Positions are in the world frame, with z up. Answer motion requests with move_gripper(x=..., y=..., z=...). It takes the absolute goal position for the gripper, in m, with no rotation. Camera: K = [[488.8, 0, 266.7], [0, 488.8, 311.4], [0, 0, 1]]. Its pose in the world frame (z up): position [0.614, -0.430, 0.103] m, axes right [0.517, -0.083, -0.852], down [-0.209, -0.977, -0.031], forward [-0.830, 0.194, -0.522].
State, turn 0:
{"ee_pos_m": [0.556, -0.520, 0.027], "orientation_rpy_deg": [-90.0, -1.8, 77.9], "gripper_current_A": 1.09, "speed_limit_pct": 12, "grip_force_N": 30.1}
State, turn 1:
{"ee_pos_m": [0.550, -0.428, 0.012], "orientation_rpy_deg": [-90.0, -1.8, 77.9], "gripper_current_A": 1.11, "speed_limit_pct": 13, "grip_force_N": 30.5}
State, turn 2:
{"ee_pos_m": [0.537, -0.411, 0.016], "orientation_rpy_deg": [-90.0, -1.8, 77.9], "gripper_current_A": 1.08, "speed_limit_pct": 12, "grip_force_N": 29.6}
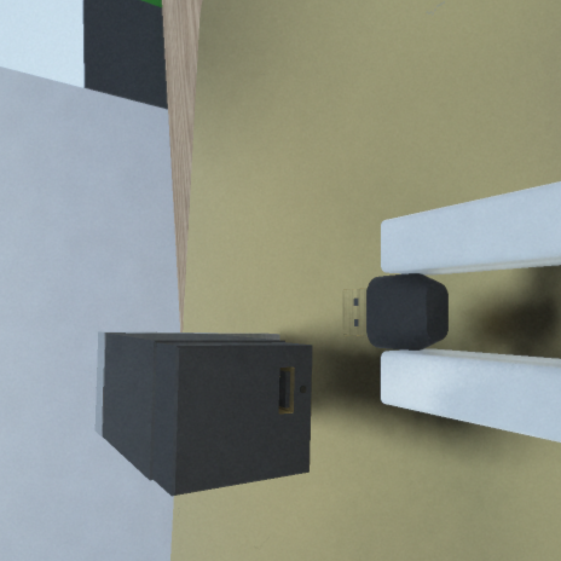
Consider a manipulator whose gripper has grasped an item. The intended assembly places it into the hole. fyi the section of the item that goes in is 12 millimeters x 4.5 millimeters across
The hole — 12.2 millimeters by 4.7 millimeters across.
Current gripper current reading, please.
1.08 A

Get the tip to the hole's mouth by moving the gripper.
move_gripper(x=0.525, y=-0.430, z=0.030)

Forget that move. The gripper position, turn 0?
[0.556, -0.520, 0.027]

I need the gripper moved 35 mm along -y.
move_gripper(x=0.537, y=-0.446, z=0.016)
